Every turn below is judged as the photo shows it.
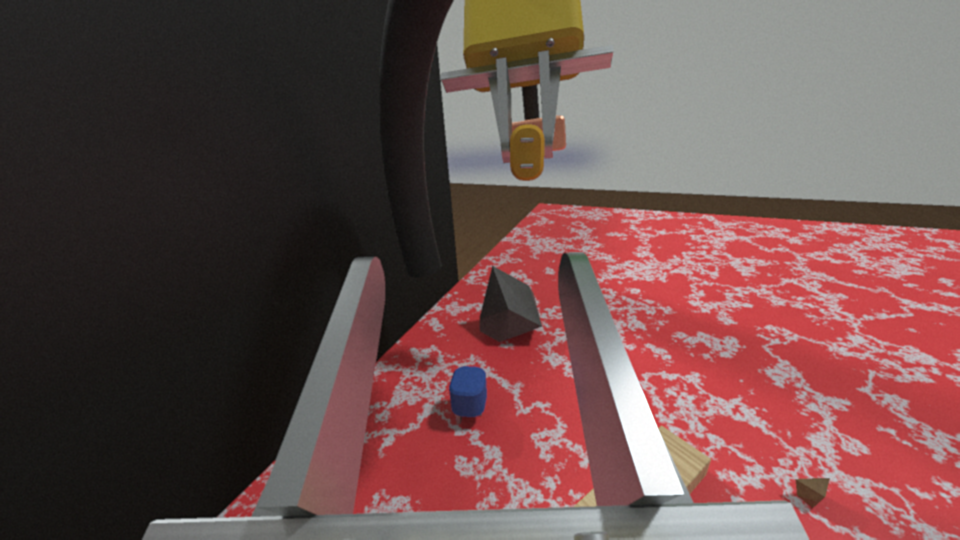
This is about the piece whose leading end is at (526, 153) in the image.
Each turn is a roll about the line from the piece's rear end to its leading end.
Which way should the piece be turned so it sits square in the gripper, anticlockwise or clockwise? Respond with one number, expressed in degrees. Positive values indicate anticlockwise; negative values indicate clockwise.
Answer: 4
